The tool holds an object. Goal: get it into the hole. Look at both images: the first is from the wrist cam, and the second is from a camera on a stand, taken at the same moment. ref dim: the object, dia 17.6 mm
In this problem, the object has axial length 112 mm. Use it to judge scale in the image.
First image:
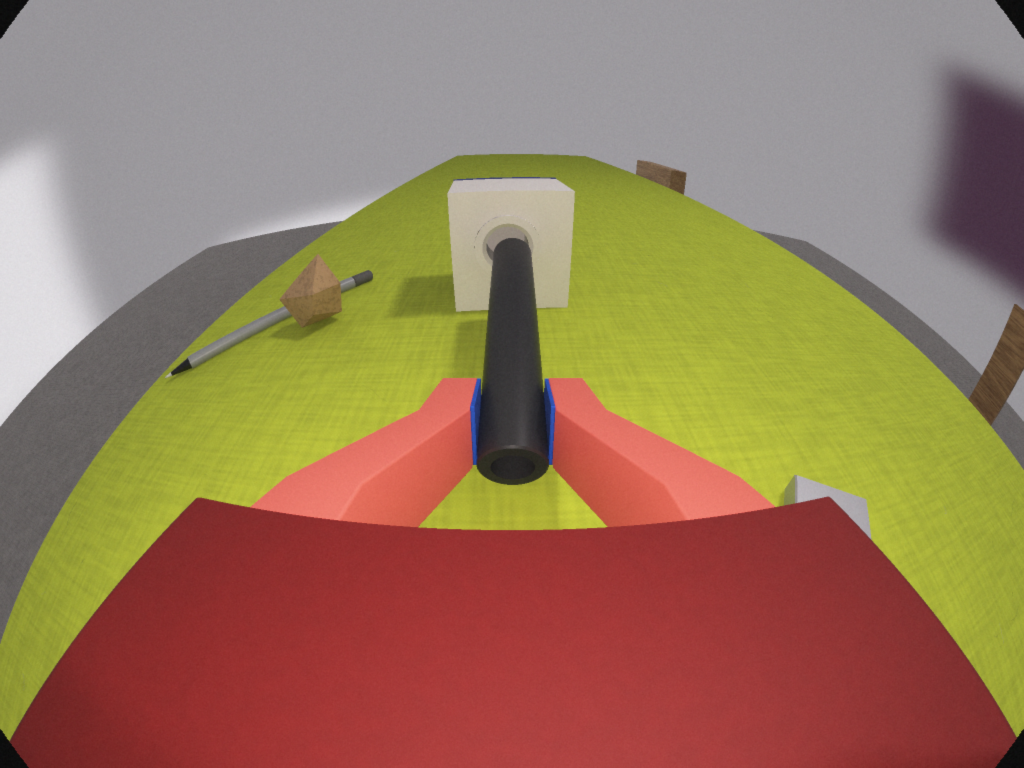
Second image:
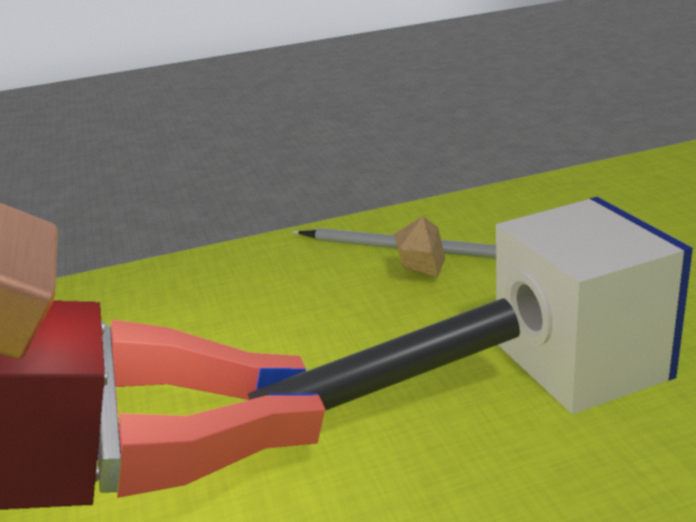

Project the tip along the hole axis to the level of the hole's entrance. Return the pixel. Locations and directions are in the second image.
(527, 312)

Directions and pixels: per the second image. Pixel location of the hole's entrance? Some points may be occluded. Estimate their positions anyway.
(525, 309)

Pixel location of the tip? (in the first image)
(512, 255)

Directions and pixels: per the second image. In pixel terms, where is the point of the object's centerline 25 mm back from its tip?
(455, 338)

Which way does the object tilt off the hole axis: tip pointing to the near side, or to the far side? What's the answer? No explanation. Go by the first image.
Near side

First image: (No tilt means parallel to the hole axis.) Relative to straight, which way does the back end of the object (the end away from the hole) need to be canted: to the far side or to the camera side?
Camera side

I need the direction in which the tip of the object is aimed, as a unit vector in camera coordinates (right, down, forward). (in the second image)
[0.93, -0.33, 0.16]

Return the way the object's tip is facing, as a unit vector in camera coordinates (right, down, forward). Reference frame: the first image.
[0.00, -0.71, 0.71]

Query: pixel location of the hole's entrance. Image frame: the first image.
(507, 248)

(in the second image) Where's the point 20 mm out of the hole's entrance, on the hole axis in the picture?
(484, 321)

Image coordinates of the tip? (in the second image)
(509, 317)

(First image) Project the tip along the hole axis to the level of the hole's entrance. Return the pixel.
(510, 249)

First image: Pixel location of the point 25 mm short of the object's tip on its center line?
(512, 281)

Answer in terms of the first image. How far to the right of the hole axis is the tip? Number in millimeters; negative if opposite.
1.2

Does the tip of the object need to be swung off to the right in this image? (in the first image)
No.

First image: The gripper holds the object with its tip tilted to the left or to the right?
The tip is tilted to the right.

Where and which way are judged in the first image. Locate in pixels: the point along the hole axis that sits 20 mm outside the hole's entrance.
(511, 261)

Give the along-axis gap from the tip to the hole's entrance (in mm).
8.7

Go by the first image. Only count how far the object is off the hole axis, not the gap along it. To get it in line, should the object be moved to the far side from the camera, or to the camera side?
To the camera side, 1.1 mm.

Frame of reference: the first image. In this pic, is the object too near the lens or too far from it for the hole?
Too far

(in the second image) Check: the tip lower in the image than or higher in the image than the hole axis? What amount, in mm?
1.5 mm lower
